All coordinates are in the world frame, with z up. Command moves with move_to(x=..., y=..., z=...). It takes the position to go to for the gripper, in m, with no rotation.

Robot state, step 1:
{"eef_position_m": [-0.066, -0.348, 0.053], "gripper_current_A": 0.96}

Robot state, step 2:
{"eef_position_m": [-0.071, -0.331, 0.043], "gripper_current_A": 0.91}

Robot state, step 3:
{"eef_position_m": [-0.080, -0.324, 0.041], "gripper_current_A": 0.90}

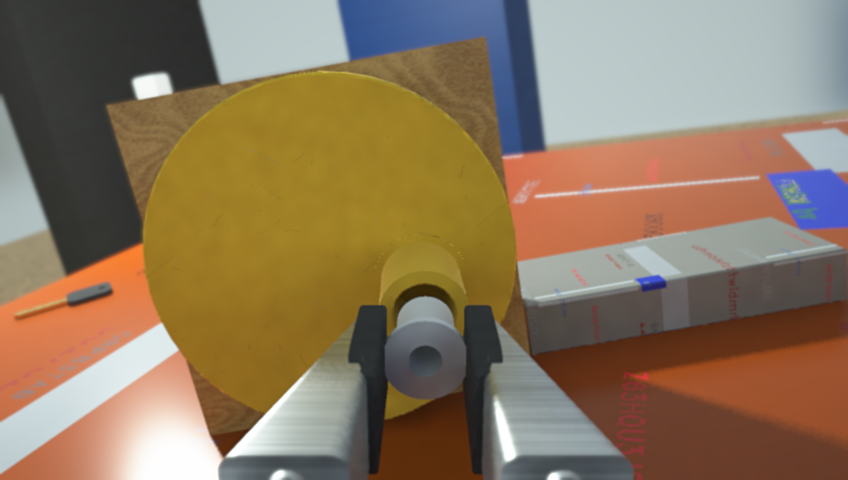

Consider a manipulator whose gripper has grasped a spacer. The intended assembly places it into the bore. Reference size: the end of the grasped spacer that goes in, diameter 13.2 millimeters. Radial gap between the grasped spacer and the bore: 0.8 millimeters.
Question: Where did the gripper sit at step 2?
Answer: [-0.071, -0.331, 0.043]

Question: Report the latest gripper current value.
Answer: 0.90 A
